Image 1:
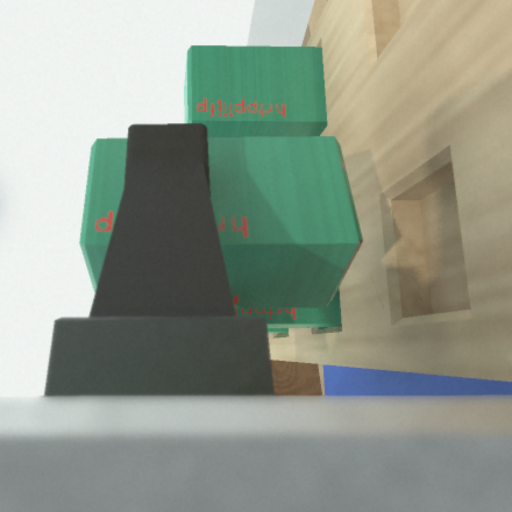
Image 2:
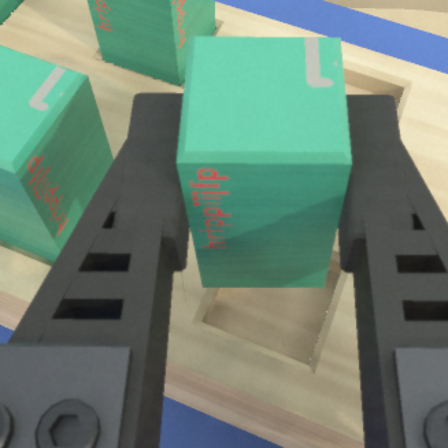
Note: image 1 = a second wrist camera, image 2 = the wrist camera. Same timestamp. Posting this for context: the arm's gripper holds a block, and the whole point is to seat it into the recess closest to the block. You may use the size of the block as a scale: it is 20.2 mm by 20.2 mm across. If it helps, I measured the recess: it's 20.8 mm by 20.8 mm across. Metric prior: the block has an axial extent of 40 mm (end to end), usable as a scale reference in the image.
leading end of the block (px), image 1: [336, 224]
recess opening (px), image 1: [417, 245]
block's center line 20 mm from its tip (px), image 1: [214, 225]
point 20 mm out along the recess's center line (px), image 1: [288, 245]
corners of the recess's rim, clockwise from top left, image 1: [383, 199], [445, 157], [464, 308], [394, 318]
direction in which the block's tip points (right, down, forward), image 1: [1.00, -0.01, -0.01]
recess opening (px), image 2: [275, 289]
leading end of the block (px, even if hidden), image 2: [263, 235]
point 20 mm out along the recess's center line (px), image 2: [282, 243]
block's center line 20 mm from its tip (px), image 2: [264, 175]
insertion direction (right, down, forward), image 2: [-0.05, 0.55, 0.84]
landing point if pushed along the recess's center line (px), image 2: [261, 260]
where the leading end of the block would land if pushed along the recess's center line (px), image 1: [401, 224]

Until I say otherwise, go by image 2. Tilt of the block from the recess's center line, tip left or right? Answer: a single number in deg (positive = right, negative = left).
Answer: 2

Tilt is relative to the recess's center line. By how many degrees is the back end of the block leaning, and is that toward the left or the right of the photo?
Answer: 2°, toward the left.

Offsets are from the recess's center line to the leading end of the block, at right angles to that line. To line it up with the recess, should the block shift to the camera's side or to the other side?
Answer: the camera's side

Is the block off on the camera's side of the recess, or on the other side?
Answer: the other side

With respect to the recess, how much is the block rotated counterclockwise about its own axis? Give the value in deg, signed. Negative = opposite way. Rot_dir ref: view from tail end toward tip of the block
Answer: 21

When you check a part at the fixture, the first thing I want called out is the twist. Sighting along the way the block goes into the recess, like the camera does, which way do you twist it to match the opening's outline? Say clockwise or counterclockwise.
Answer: clockwise
